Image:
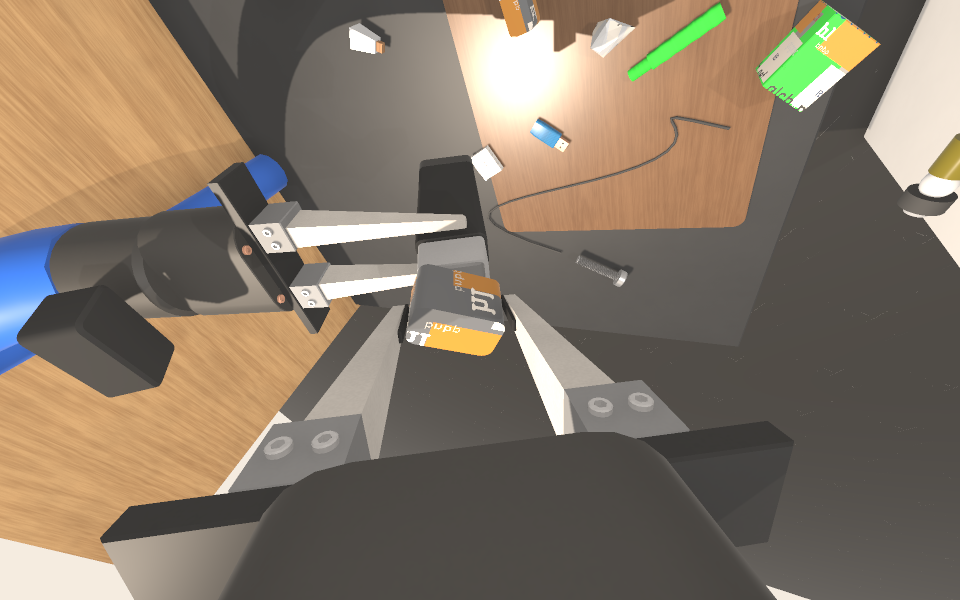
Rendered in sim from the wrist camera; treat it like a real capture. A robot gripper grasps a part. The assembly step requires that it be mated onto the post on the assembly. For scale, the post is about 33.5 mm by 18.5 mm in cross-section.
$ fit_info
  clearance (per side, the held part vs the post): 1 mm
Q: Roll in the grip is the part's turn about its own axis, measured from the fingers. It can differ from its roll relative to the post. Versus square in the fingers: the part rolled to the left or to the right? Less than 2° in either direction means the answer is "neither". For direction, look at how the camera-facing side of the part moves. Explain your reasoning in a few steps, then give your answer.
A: Across its leading end, its midline runs from [414, 280] to [493, 298]
Square in the fingers, that would run from [414, 291] to [496, 287]
So it's rolled about 21° to the right
Answer: right
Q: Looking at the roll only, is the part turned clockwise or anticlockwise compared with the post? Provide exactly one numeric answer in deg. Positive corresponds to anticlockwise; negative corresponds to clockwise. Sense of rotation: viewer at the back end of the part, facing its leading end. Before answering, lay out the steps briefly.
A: Across its leading end, its midline runs from [414, 280] to [493, 298]
Matched to the post, that would run from [414, 293] to [496, 285]
So it's rolled about 25° clockwise
Answer: -25
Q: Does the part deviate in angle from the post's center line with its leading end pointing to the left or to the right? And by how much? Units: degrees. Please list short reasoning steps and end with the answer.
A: Leading end at [455, 289]
20 mm back along its center line: [455, 322]
If it were straight, that would be at [457, 321]
The difference has a component of 2.5 px to the left
At about 2.39 px/mm, that's 2.5 / 2.39 = 1.0 mm
Its back end leans asin(1.0 / 20) = 3° that way, so its leading end points to the right
Answer: right, 3°
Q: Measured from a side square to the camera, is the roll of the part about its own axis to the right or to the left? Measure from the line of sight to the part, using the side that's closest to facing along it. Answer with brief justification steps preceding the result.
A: Across its leading end, its midline runs from [414, 280] to [493, 298]
Square to the camera, that would run from [413, 289] to [496, 289]
So it's rolled about 17° to the right
Answer: right
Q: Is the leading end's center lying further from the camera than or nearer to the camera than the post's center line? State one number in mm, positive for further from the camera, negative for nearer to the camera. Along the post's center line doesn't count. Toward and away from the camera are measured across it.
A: -0.4
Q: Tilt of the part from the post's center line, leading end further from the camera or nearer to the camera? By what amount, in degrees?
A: nearer, 2°
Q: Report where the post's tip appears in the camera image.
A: [454, 278]
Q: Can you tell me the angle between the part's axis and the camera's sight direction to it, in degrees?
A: 43°
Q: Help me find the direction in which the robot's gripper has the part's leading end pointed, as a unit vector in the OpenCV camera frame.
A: [-0.05, -0.70, 0.71]
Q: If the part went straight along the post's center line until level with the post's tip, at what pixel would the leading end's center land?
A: [454, 278]
